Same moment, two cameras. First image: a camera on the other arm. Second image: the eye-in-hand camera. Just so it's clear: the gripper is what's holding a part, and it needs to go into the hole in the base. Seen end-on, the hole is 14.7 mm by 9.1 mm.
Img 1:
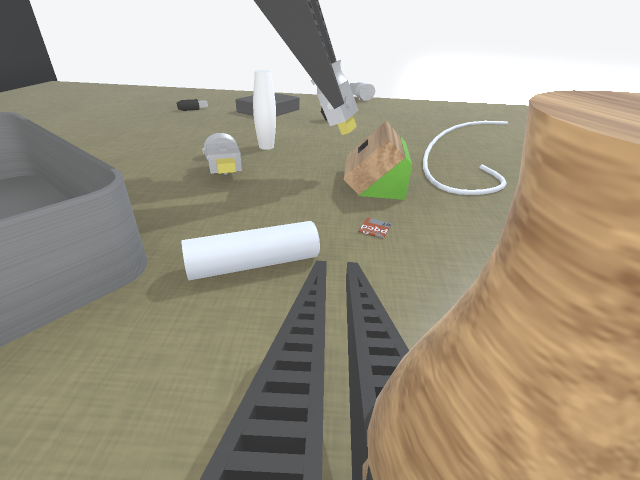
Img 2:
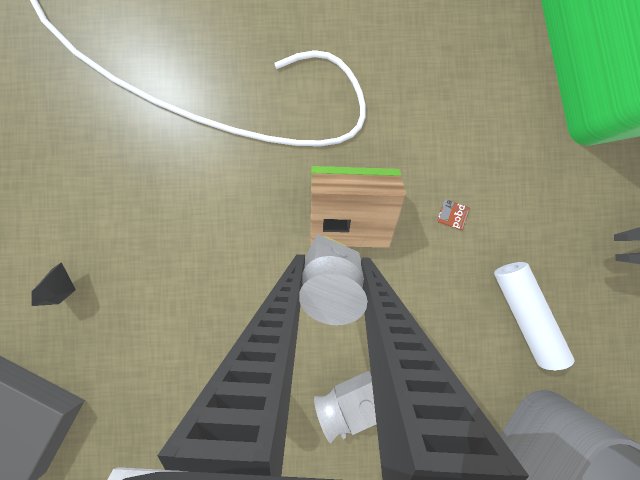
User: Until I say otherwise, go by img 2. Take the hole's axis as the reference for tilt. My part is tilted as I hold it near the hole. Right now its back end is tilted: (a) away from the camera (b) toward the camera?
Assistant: b
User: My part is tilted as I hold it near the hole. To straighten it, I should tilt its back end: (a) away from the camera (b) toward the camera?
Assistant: a
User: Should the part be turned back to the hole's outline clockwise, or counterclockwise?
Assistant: counterclockwise
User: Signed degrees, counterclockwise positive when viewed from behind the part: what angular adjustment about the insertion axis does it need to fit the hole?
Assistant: +23
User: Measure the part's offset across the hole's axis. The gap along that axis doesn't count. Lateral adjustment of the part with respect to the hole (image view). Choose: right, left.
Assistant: Right
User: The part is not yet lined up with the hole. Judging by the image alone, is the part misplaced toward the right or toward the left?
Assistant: Toward the left
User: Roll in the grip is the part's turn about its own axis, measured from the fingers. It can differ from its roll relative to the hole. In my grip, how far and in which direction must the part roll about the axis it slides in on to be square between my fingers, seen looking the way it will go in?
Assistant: 23° counterclockwise
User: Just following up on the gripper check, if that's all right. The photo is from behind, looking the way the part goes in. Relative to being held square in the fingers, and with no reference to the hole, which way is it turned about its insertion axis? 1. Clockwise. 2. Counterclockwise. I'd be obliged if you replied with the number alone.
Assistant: 1
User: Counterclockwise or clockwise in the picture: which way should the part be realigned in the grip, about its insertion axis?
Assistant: counterclockwise
